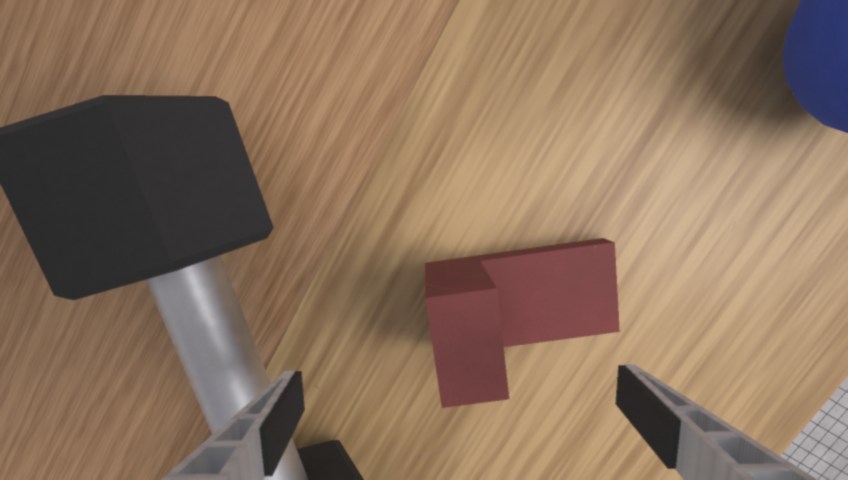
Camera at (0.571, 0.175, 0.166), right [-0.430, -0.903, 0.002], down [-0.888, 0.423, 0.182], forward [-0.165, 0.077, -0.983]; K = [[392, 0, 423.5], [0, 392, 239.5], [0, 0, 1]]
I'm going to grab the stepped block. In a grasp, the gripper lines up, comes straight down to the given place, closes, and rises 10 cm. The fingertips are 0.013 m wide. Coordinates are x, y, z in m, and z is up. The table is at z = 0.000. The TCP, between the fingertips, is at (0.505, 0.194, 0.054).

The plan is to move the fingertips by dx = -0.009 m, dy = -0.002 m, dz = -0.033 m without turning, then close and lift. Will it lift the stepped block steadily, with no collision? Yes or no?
Yes

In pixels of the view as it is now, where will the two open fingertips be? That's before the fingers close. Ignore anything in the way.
(343, 359) and (587, 354)

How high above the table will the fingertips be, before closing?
0.021 m

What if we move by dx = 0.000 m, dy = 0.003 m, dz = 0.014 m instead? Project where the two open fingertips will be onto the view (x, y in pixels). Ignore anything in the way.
(277, 423) and (629, 417)

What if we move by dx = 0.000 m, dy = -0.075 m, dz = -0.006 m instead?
(520, 284) and (831, 278)

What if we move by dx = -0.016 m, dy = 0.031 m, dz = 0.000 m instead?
(244, 469) and (544, 463)

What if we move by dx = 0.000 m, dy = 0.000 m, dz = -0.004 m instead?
(307, 383) and (609, 377)

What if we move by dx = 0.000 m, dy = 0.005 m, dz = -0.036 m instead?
(318, 345) and (559, 340)
